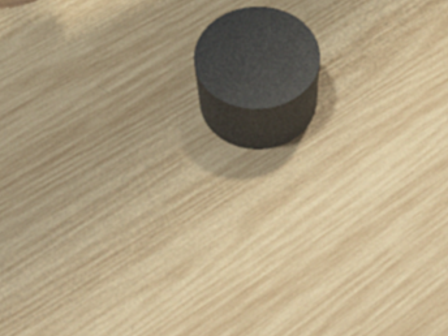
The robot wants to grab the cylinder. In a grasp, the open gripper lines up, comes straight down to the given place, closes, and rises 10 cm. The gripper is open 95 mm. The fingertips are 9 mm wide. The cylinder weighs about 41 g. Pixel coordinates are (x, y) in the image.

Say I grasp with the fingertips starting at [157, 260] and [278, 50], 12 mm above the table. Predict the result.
A finger hits the cylinder on the way in.
